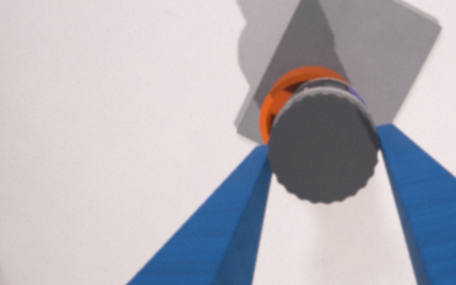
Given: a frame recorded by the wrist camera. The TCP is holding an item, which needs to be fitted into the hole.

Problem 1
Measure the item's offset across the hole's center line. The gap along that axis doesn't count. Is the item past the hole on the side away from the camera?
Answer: No
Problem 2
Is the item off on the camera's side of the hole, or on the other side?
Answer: the camera's side
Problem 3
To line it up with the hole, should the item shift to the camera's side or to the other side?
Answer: the other side
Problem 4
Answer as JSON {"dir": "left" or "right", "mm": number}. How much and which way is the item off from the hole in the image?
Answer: {"dir": "right", "mm": 7}
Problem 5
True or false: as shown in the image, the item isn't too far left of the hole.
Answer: True
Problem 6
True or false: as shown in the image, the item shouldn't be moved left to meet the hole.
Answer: False
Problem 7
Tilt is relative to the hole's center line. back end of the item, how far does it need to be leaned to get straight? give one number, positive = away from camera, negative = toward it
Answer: +5.3°
